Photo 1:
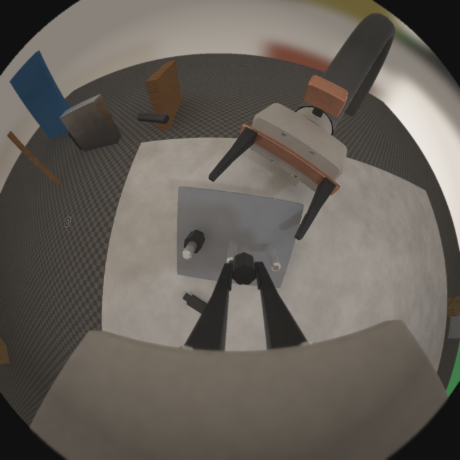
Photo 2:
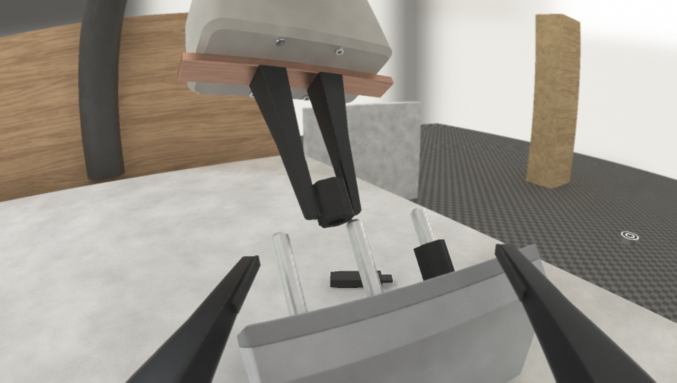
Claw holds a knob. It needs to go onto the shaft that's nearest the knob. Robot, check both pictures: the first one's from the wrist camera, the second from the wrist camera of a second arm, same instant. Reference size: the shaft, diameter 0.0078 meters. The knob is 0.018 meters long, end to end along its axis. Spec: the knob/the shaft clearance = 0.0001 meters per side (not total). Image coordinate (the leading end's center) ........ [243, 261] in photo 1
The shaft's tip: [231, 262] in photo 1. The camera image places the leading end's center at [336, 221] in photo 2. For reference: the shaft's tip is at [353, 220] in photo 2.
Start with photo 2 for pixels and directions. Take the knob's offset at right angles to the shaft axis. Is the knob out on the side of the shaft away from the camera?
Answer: No
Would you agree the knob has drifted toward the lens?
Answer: Yes
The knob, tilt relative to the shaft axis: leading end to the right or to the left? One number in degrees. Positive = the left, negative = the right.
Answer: 0
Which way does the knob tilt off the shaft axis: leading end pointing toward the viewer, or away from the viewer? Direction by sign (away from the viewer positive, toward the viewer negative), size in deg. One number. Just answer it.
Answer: 0
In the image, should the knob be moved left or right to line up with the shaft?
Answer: Right
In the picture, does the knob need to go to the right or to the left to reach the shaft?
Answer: It needs to go to the right.
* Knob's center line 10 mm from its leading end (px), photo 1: [243, 268]
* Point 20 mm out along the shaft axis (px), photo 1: [230, 278]
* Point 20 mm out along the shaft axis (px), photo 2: [341, 181]
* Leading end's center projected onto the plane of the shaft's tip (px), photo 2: [336, 222]
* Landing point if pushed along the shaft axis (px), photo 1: [243, 261]
